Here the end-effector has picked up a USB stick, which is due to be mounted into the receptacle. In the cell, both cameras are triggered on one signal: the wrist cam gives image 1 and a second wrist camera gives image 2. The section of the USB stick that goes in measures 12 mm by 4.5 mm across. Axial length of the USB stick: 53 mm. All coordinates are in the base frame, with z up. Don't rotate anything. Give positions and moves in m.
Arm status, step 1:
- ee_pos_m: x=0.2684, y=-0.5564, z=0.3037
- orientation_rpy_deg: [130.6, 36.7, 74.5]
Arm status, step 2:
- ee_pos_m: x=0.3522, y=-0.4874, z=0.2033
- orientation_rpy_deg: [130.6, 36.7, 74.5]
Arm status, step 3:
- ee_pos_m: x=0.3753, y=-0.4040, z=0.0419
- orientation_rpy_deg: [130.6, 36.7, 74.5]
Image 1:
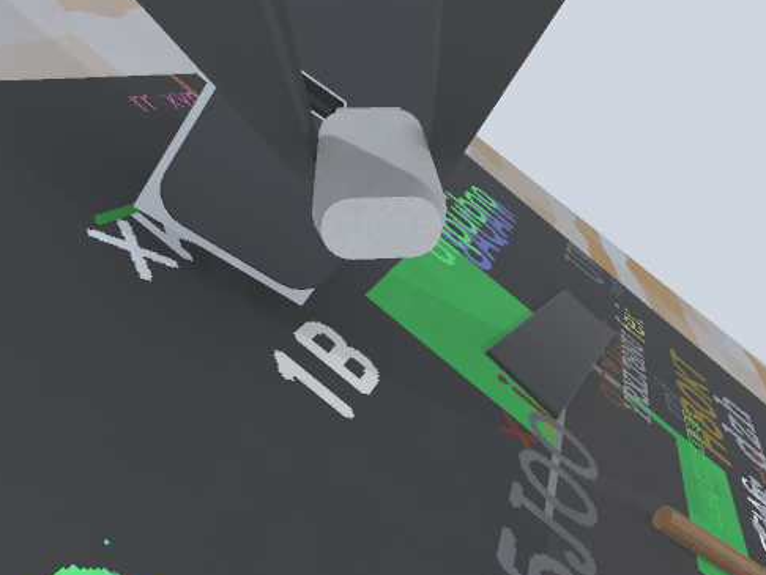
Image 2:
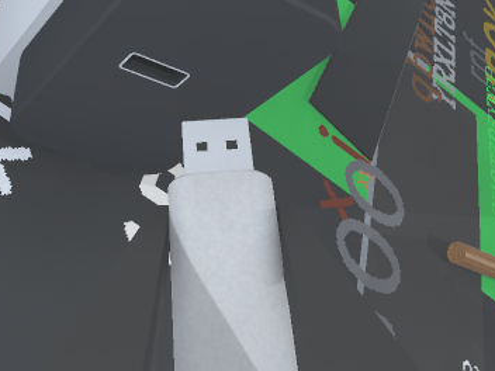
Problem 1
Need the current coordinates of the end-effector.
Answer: x=0.3753, y=-0.4040, z=0.0419
